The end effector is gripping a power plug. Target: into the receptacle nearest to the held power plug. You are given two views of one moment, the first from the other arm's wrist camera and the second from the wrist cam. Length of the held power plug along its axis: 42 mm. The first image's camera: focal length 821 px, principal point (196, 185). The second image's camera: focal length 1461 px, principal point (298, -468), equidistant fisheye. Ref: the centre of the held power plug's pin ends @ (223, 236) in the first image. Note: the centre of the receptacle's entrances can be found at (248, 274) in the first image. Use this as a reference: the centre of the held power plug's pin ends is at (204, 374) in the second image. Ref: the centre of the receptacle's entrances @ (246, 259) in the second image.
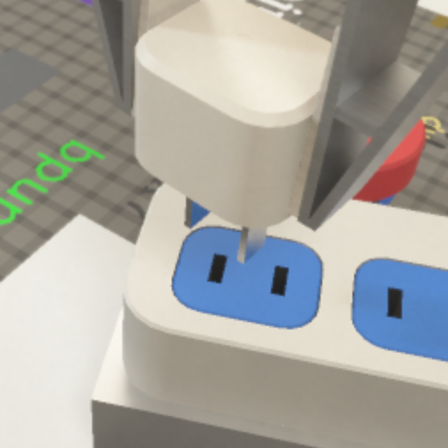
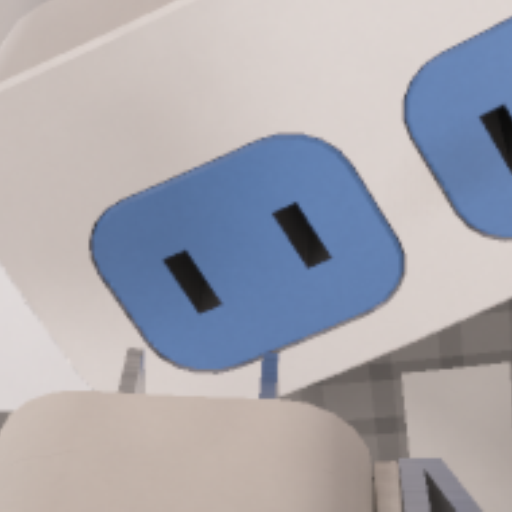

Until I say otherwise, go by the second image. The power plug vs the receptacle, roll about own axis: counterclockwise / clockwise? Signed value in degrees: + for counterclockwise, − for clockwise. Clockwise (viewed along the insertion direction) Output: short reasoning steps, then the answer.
Across its tip, its midline runs from (129, 371) to (279, 376)
Matched to the receptacle, that would run from (140, 398) to (269, 349)
So it's rolled about 28° clockwise
Final answer: -28

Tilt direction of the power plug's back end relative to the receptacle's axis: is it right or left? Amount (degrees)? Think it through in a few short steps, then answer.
Tip at (204, 374)
10 mm back along its center line: (195, 437)
If it were straight, that would be at (194, 435)
The difference has a component of 0.5 px right
At about 11.26 px/mm, that's 0.5 / 11.26 = 0.0 mm
Its back end leans asin(0.0 / 10) = 0° that way
Final answer: 0°

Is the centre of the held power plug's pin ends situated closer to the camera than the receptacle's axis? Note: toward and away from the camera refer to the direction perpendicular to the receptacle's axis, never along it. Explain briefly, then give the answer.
The second image: tip at (204, 374), receptacle at (246, 259)
The first image: tip at (223, 236), receptacle at (248, 274)
Let g be the gap along the axis, d the offset away from the second image's camera, and s the offset to the right in the second image
s ≈ -2.6 mm
In the second image it looks 11.9 mm out along the axis: 0.52 g + 0.86 d + 0.01 s = 11.9
In the first image it looks 6.2 mm out along the axis: 0.66 g - 0.6 d - 0.45 s = 6.2
Solving: g = 13.1 mm, d = 6.0 mm
Final answer: No
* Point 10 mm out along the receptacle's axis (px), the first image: (254, 240)
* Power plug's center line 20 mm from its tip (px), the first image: (232, 157)
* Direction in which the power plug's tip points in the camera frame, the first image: [-0.05, 0.72, 0.69]
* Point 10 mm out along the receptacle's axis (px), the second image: (240, 311)
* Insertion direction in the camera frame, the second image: [0.03, -0.04, 1.00]
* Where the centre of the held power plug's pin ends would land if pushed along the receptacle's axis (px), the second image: (214, 304)
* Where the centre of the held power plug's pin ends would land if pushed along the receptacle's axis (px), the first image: (218, 281)

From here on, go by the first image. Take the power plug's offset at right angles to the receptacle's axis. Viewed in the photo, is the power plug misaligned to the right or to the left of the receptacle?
Left

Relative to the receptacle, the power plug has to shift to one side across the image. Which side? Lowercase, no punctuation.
right
